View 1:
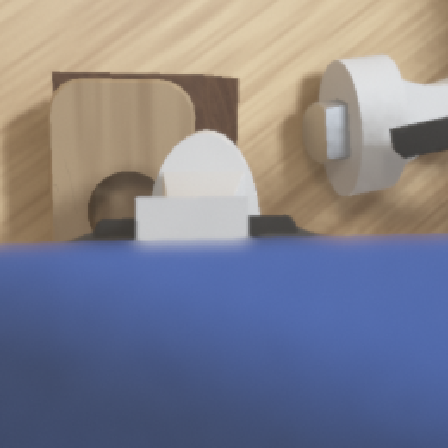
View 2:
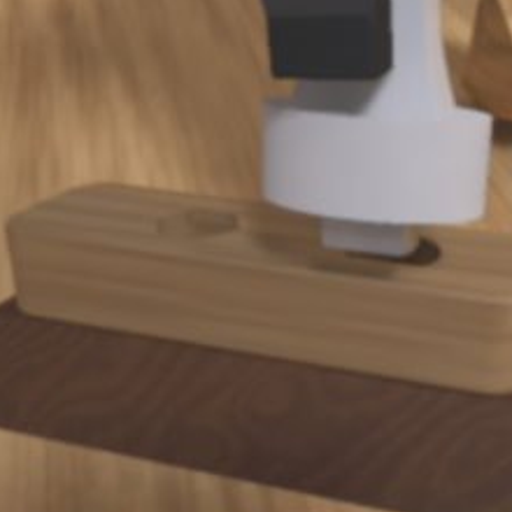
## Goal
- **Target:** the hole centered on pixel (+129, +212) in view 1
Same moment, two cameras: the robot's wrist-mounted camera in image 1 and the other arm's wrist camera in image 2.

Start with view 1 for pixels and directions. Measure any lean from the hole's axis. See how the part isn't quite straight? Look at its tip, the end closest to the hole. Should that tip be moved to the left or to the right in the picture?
Left
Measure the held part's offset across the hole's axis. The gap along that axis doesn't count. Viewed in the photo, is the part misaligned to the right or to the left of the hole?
Right
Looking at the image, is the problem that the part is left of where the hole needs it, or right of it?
It's right of it.
